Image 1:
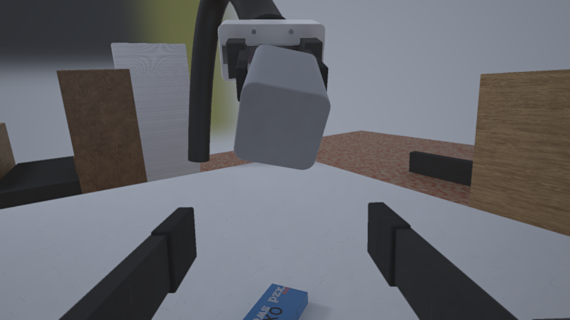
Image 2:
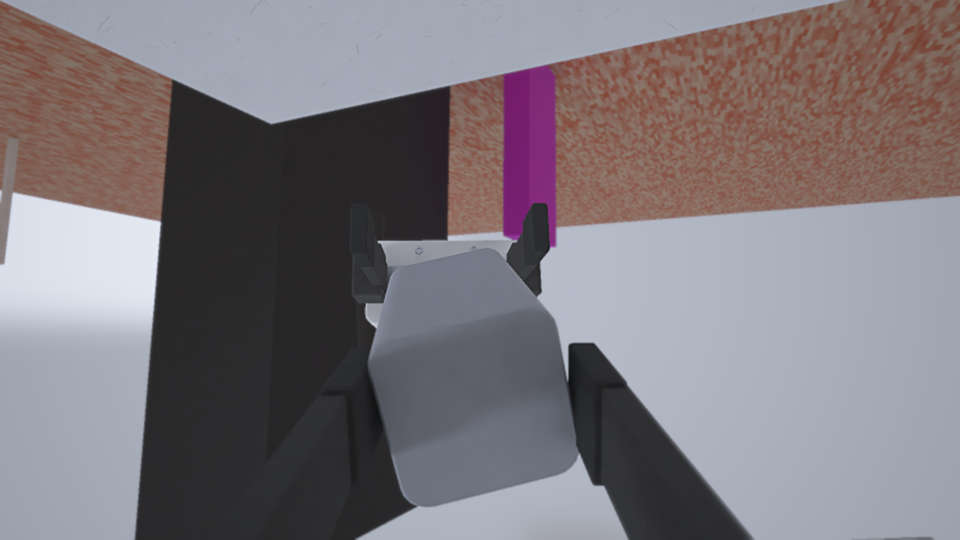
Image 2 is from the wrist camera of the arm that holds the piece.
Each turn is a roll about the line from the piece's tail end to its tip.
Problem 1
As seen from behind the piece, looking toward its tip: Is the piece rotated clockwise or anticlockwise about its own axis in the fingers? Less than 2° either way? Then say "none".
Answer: anticlockwise

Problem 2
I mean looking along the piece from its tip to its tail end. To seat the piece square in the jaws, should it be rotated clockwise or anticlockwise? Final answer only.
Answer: anticlockwise

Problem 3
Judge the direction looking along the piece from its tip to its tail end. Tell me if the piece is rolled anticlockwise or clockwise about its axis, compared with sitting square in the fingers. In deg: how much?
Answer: clockwise, 10.7°

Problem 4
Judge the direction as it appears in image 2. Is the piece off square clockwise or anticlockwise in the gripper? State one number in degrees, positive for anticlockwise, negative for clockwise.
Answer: 10.7
